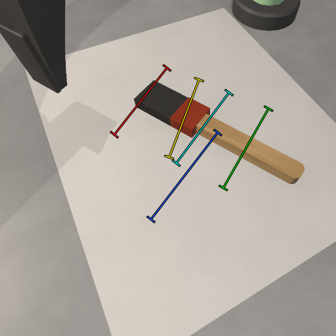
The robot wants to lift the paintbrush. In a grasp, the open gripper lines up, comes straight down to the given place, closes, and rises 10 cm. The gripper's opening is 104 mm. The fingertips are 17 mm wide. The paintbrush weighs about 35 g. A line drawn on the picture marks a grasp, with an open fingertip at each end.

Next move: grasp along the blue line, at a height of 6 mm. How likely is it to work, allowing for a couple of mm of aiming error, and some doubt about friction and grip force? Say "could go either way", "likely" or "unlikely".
unlikely
